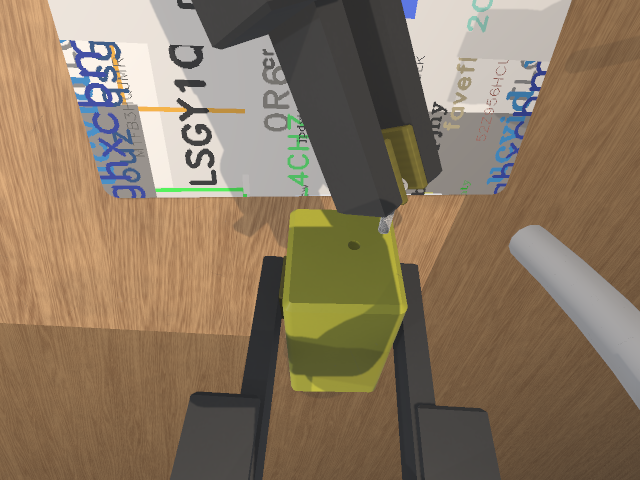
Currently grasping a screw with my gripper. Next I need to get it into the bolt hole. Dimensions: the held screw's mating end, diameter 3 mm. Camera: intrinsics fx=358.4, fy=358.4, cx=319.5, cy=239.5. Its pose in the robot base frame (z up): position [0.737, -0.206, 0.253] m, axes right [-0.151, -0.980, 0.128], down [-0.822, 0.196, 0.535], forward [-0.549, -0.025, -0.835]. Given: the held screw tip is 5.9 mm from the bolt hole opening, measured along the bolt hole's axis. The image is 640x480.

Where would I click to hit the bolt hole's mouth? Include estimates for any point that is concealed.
(354,245)
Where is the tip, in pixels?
(383,230)
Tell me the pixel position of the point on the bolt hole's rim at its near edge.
(353,249)
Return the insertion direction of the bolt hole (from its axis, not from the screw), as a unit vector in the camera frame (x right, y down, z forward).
[-0.02, 0.66, 0.75]
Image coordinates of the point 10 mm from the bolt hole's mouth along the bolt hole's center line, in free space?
(357,219)
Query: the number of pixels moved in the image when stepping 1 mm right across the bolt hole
3.7
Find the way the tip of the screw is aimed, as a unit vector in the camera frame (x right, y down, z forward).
[-0.05, 0.67, 0.74]
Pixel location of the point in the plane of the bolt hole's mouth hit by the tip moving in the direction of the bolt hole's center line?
(380,244)
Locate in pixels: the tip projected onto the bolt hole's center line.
(356,230)
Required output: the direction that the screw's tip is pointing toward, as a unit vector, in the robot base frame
[-0.95, 0.16, -0.27]
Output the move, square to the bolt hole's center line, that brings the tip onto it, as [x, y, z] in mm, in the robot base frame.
[1.2, 7.0, -0.6]
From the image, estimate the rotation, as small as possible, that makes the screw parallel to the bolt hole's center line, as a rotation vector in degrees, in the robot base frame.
[-1, -1, 2]
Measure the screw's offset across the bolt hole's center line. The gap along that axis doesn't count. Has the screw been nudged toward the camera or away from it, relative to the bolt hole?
Away from it
